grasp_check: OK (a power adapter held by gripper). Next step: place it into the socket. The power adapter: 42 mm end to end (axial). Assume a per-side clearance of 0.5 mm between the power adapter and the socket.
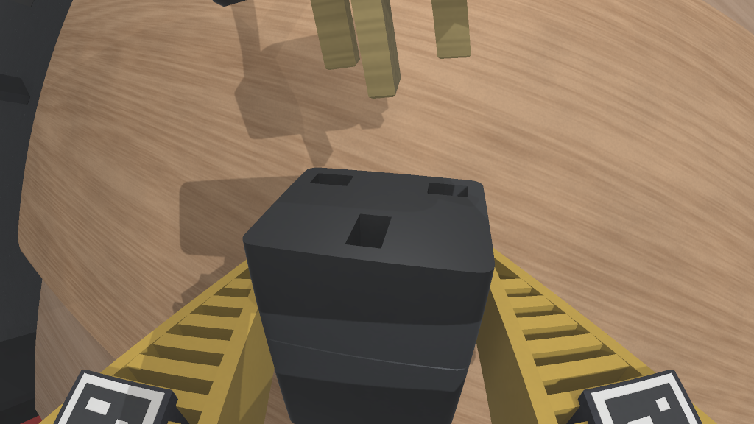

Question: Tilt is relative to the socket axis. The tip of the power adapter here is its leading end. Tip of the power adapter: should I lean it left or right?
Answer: Left.
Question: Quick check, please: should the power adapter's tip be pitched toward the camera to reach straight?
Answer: Yes
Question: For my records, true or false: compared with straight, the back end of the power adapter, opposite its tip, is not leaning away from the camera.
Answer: True
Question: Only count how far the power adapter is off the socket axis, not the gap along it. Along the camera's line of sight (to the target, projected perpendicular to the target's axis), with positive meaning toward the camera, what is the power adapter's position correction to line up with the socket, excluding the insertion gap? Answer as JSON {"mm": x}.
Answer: {"mm": 11.1}
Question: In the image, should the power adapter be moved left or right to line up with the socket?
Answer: Left
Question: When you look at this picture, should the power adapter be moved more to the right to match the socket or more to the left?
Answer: left
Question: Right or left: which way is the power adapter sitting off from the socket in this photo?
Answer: right
